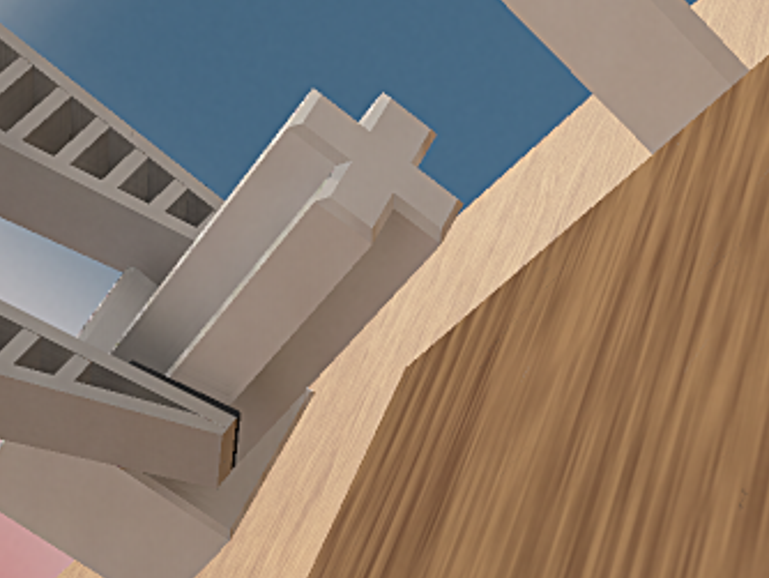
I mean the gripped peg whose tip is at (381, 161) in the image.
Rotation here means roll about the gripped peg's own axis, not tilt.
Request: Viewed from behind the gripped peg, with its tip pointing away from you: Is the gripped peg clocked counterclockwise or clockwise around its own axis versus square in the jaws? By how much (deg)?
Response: Clockwise, 7 degrees
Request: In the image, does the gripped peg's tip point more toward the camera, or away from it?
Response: Toward
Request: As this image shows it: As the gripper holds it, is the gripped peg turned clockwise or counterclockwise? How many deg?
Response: Counterclockwise, 7 degrees
